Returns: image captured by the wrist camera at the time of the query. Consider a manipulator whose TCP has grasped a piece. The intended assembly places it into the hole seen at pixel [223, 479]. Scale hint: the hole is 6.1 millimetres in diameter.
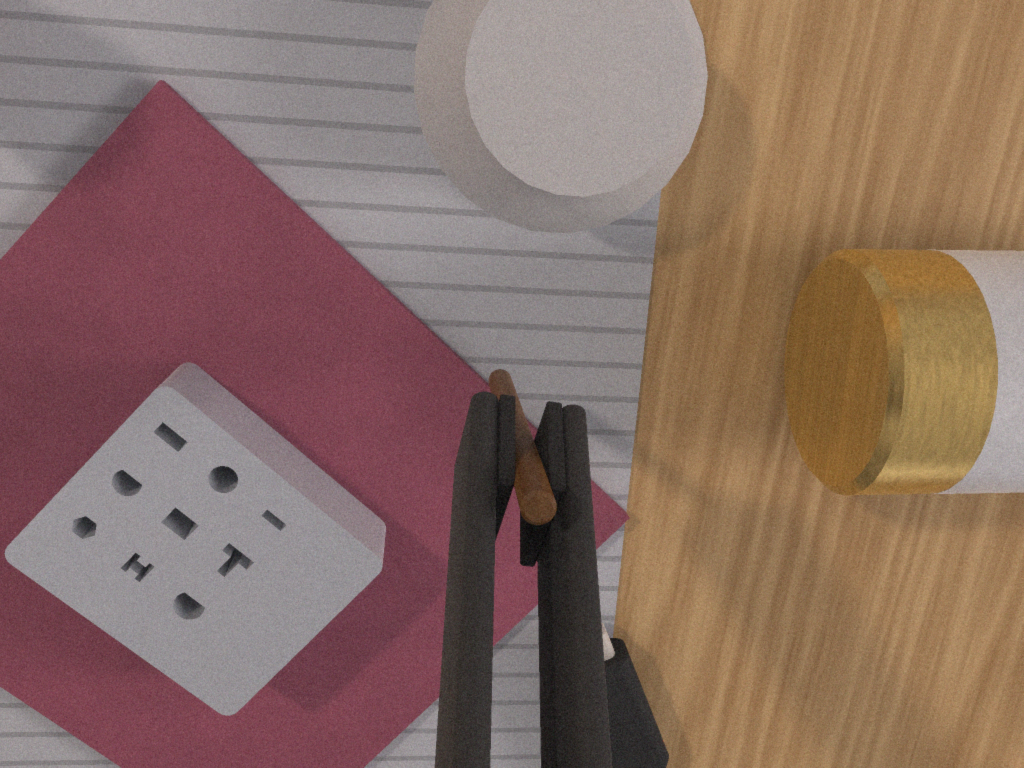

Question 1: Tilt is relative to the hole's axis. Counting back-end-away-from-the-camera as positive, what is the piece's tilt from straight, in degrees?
-2 degrees
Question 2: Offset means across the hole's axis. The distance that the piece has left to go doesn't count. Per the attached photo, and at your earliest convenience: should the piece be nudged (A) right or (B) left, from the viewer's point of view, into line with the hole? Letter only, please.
B
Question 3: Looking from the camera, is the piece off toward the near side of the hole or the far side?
Near side
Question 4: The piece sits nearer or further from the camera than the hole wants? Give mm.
Nearer, 33.8 mm.
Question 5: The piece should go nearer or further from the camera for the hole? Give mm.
Further, 33.8 mm.
